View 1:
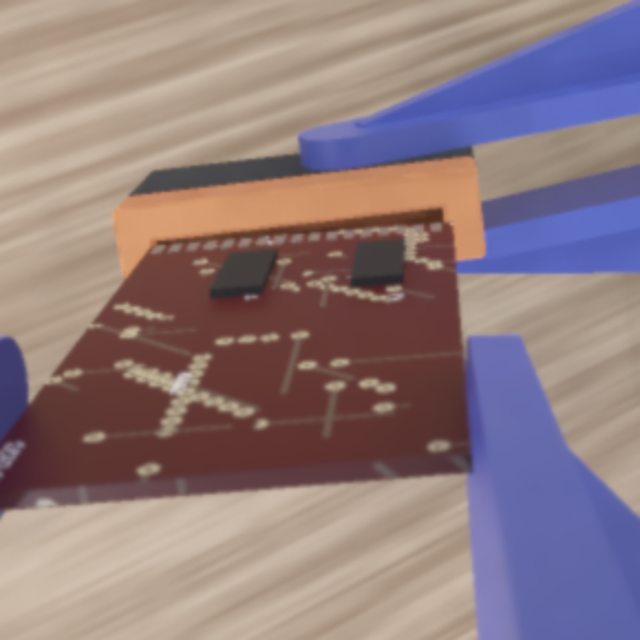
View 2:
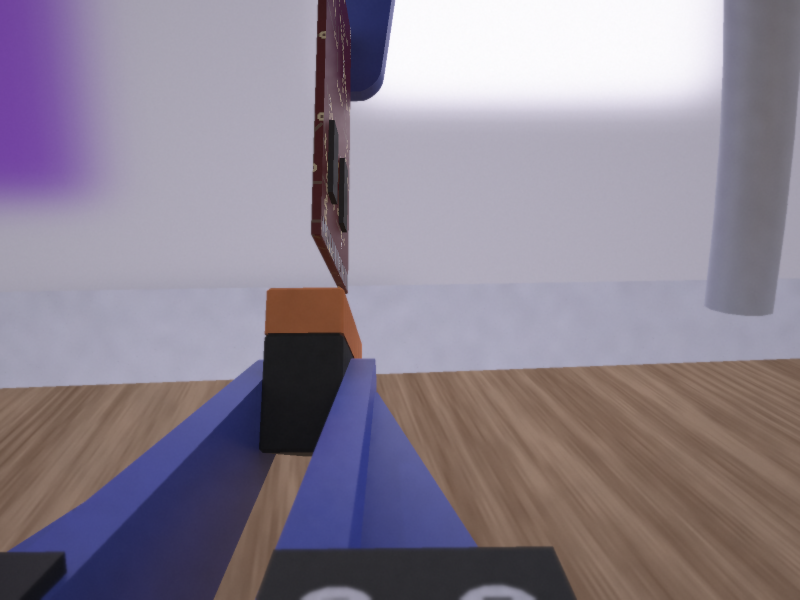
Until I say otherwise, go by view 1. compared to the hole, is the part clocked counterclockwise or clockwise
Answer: clockwise
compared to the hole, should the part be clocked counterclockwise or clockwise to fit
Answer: counterclockwise
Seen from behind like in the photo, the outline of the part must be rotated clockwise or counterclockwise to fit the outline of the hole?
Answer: counterclockwise
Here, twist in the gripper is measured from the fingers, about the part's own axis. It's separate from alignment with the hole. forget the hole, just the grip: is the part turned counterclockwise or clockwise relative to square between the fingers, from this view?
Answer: counterclockwise
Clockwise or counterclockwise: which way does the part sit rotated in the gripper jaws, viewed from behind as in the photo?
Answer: Counterclockwise
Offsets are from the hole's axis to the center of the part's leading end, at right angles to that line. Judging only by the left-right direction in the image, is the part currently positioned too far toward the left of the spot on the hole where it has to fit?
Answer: No
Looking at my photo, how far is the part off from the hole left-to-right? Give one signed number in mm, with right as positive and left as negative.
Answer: +1.3 mm
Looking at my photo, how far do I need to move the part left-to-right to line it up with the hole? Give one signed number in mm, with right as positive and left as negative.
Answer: -1.3 mm
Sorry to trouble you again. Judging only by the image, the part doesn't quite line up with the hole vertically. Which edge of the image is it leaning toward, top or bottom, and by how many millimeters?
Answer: Top, 1.8 mm
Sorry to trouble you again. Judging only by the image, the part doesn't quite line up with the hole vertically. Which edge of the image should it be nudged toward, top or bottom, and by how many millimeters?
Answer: Bottom, 1.8 mm
